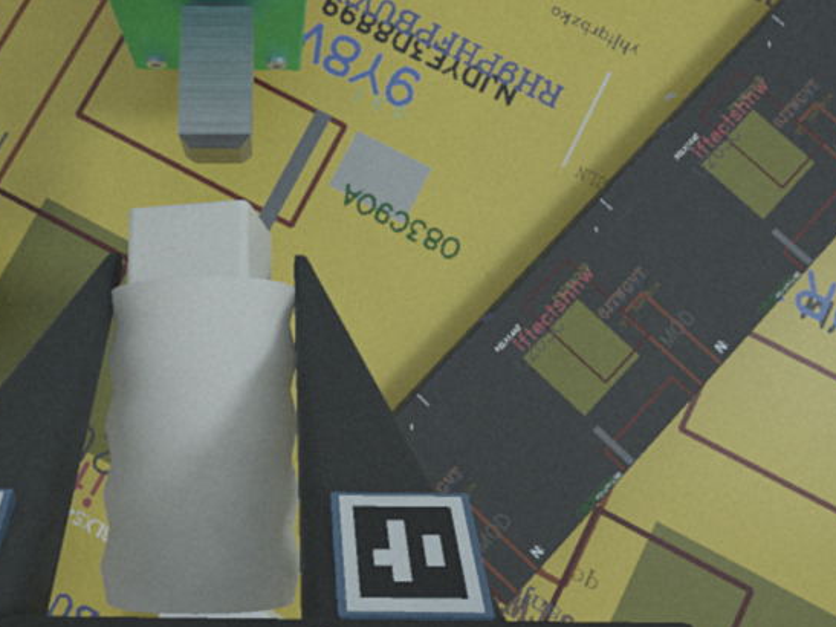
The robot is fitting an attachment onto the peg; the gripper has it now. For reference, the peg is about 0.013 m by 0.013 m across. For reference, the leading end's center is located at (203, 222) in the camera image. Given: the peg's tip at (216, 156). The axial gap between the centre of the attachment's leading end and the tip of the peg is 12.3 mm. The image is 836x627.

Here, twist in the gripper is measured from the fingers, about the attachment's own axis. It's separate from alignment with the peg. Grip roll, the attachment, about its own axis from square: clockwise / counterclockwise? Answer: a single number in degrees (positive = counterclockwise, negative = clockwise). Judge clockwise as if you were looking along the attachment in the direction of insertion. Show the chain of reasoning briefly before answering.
Across its leading end, its midline runs from (148, 226) to (260, 218)
Square in the fingers, that would run from (145, 223) to (262, 222)
So it's rolled about 12° counterclockwise
Answer: 12

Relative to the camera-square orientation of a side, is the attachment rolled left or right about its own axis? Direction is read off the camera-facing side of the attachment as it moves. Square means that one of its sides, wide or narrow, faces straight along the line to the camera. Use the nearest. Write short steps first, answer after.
Across its leading end, its midline runs from (148, 226) to (260, 218)
Square to the camera, that would run from (144, 221) to (262, 223)
So it's rolled about 17° left
Answer: Left

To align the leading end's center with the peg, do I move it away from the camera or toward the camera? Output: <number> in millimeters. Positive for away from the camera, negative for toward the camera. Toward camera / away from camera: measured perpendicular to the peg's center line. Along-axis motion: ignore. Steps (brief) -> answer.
Leading end at (203, 222), peg at (216, 156)
Gap along the axis ≈ 12.3 mm
Pushed straight on, it lands at (205, 158)
Its miss has a component of 2.9 px away from the camera
Scale that way ≈ 1.66 px/mm
Offset = 2.9 / 1.66 = 1.7 mm
Answer: -1.7

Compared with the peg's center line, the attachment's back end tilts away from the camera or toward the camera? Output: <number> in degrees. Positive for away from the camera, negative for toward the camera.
-5

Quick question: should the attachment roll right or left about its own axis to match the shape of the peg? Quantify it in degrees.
Right, 12°

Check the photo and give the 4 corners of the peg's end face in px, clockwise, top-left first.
(190, 148), (239, 148), (241, 163), (194, 163)

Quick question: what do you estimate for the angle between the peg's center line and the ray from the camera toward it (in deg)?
72°

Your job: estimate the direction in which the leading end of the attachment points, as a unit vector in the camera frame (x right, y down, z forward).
[-0.01, -0.98, 0.21]

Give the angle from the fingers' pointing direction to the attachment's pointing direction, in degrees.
37°

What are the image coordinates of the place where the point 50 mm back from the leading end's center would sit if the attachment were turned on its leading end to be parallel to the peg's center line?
(197, 497)
